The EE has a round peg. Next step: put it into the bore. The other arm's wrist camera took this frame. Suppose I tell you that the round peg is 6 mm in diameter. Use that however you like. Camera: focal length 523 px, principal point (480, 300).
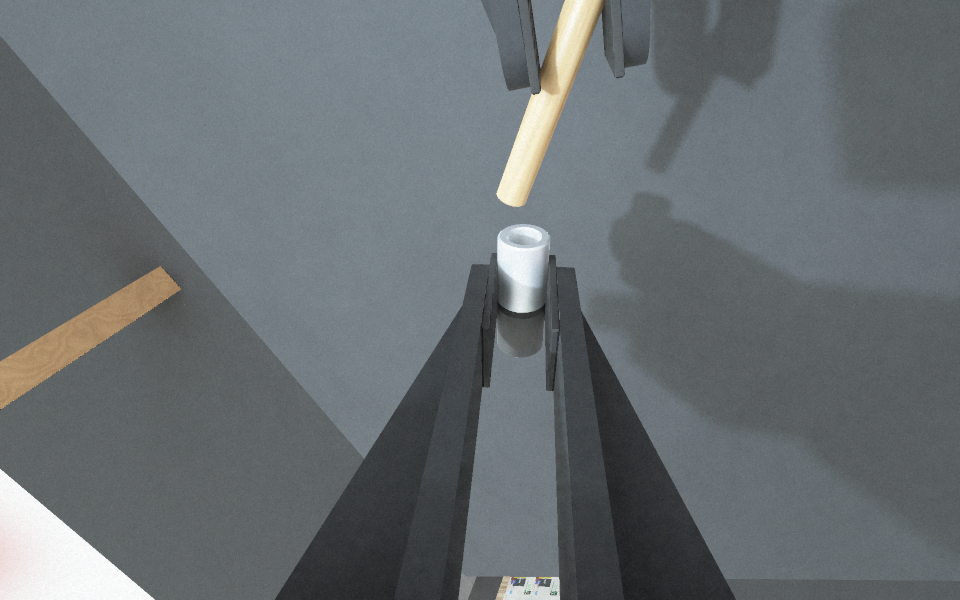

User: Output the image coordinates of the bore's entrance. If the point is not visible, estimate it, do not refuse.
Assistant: (524, 235)

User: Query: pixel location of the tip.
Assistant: (510, 199)

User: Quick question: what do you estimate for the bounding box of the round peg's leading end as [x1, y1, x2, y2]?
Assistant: [496, 191, 524, 207]

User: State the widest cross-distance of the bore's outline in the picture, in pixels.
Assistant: 32 px

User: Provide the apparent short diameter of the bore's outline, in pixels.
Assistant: 16 px

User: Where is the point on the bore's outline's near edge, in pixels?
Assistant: (524, 244)

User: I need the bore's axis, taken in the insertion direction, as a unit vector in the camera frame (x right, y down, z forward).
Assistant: [0.01, 0.80, 0.60]

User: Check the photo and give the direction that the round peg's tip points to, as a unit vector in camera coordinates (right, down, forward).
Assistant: [-0.29, 0.75, 0.60]

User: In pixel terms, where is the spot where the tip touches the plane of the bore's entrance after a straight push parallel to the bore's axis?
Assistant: (509, 240)

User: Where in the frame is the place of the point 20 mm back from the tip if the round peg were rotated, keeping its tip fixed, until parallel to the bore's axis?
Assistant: (513, 93)

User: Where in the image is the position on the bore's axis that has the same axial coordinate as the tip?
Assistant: (525, 195)

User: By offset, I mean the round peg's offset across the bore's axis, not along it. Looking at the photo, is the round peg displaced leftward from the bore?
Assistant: Yes

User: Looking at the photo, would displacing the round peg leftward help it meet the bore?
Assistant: No

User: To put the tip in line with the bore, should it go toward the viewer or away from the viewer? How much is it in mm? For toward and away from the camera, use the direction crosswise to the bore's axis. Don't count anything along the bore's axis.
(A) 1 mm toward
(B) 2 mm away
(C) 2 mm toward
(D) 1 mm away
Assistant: B

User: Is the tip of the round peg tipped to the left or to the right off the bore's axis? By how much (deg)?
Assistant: left, 18 degrees

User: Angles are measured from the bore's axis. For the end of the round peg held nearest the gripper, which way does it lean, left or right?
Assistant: right
